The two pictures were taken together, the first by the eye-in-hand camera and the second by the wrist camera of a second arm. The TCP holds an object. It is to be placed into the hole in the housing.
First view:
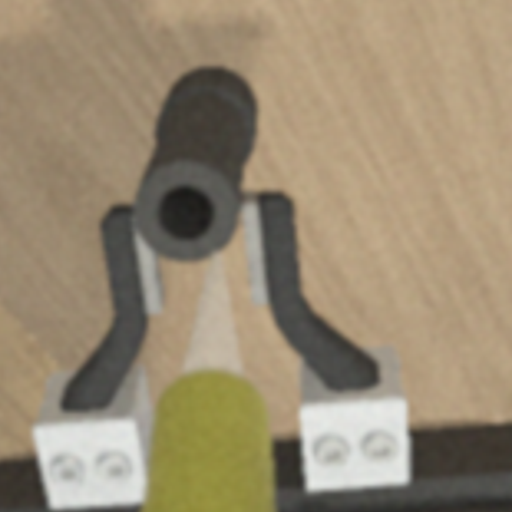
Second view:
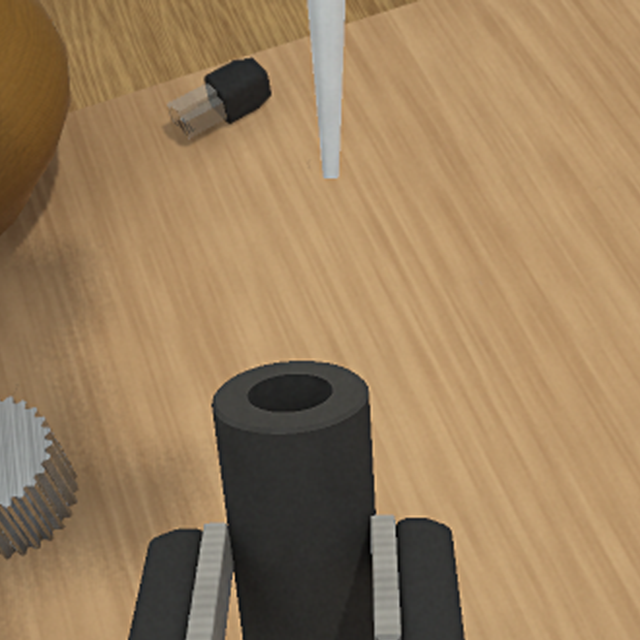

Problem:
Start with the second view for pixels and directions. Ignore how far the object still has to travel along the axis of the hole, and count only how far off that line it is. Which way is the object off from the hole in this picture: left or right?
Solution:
right

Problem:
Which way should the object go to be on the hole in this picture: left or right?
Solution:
left

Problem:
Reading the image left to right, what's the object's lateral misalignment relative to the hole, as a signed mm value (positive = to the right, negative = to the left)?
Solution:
+5 mm

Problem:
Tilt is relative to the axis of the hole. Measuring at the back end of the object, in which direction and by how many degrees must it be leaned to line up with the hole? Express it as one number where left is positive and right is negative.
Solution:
+2°
